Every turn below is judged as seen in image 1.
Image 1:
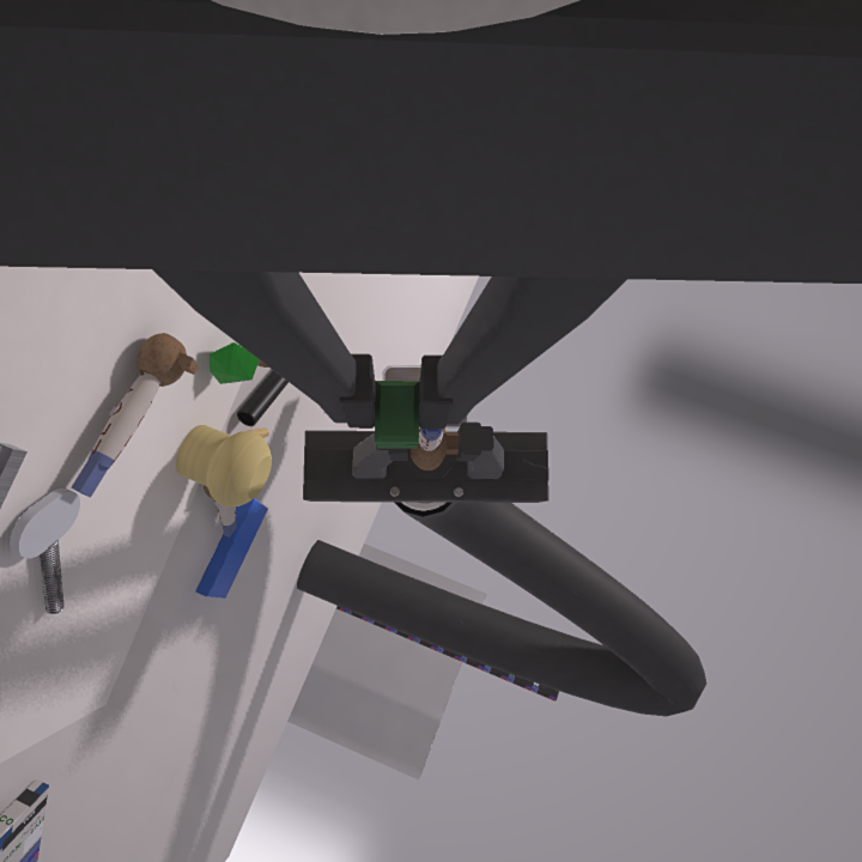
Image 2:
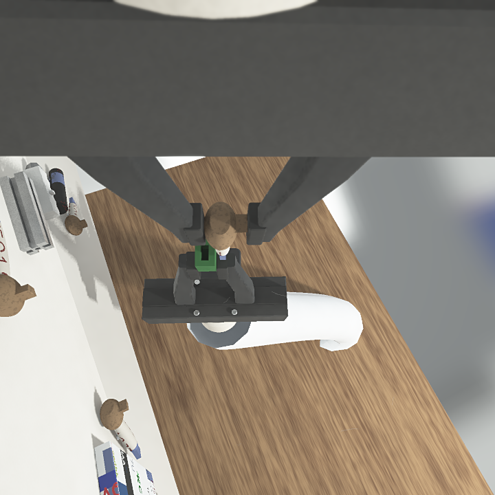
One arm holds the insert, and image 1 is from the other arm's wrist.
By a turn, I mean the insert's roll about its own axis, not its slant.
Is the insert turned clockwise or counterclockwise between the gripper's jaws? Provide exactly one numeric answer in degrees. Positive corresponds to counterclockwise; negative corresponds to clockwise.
0

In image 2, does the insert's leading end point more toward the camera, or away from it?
Away
